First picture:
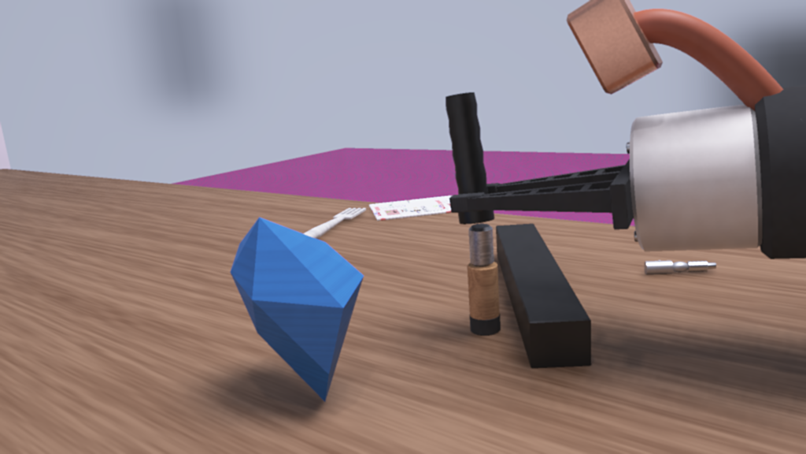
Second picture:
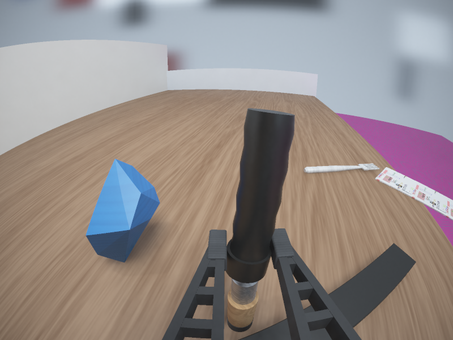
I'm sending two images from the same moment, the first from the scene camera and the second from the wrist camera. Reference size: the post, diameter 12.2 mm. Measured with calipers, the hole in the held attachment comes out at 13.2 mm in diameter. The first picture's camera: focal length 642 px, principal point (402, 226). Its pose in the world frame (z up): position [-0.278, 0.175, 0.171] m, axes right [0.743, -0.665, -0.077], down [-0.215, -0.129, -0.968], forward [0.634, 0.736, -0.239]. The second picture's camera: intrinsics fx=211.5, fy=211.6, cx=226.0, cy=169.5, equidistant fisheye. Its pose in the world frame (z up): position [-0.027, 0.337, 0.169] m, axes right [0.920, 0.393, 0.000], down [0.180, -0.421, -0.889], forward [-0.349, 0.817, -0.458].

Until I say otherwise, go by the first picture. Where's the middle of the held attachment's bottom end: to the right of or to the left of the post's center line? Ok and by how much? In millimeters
left, 1.6 mm
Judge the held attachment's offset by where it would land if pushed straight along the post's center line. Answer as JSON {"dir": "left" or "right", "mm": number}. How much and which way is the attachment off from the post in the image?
{"dir": "left", "mm": 1.6}
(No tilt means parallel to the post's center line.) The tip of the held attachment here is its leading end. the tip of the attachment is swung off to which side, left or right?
right
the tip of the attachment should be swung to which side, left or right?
left
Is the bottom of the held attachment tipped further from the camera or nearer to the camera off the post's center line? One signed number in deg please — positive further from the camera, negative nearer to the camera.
-7
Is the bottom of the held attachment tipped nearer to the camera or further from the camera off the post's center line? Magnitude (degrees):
nearer, 7°
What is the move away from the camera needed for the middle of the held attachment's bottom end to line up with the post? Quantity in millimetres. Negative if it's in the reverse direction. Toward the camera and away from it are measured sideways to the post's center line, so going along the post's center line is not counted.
-0.4
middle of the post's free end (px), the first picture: (480, 225)
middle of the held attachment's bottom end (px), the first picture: (477, 221)
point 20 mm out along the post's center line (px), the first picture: (478, 187)
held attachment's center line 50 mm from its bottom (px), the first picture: (463, 123)
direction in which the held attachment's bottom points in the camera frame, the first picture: [0.15, 0.98, 0.11]
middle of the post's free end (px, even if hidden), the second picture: (245, 273)
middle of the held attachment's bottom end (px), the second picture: (245, 267)
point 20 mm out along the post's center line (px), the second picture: (249, 243)
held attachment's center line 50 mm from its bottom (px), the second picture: (265, 155)
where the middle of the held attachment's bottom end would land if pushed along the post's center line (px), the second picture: (245, 270)
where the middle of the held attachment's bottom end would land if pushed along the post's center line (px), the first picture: (477, 225)
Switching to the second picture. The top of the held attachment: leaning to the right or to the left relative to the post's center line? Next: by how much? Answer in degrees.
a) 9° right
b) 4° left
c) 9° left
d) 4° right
d
